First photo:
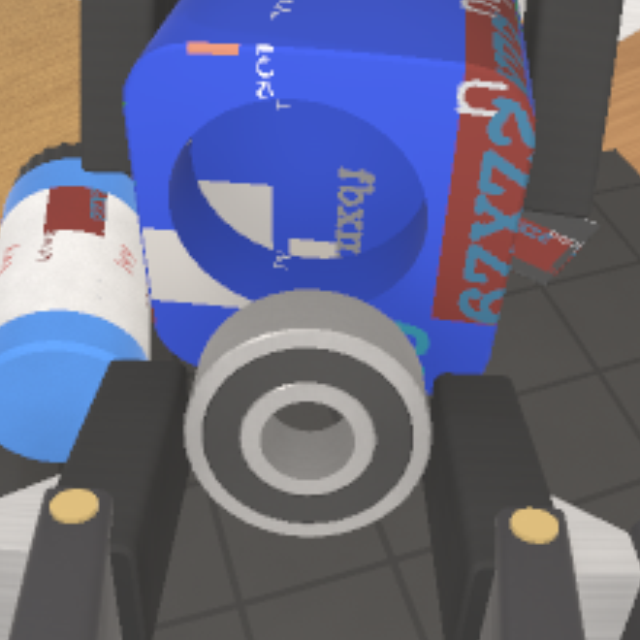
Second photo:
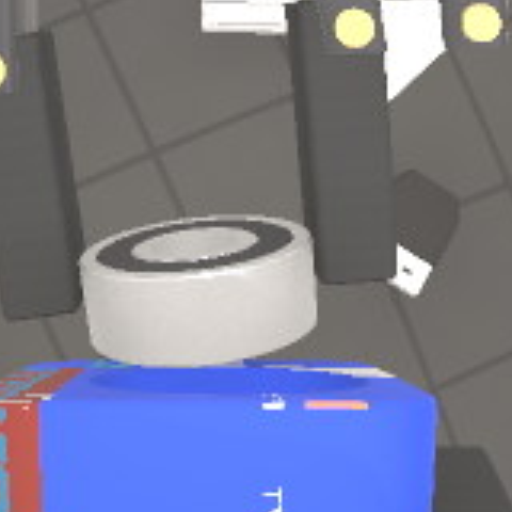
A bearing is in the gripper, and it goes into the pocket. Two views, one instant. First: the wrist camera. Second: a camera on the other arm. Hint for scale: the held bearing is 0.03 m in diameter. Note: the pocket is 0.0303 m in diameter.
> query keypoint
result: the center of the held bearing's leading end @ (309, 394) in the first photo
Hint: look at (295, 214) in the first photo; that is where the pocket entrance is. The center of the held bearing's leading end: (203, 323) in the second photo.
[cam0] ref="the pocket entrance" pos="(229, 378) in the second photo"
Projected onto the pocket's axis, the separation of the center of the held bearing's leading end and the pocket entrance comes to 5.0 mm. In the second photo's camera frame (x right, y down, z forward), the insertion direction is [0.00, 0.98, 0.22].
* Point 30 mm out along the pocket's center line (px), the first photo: (245, 408)
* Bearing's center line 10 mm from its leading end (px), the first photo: (307, 437)
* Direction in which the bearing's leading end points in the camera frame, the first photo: [0.02, -0.54, 0.84]
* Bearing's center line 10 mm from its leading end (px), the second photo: (195, 251)
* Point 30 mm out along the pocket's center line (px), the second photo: (228, 100)
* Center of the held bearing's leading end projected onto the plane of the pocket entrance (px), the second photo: (203, 360)
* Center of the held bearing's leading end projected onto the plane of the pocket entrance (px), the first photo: (314, 367)
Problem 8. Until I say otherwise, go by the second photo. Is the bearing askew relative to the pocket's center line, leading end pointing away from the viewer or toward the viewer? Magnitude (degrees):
17° away
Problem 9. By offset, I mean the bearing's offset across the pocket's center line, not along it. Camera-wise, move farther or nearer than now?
Nearer
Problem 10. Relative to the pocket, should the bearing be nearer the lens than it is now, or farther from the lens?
Nearer
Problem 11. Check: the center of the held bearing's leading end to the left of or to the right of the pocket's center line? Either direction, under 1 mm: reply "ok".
Left
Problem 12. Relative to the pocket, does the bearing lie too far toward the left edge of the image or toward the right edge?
It lies too far toward the left edge.
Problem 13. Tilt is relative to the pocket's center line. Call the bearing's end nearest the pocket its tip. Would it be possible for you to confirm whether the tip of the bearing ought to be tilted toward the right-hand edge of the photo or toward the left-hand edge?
It ought to be tilted toward the left-hand edge.
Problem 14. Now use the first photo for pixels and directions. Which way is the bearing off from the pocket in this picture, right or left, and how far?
Right, 6 mm
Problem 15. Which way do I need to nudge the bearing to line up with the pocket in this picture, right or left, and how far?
Left, 6 mm
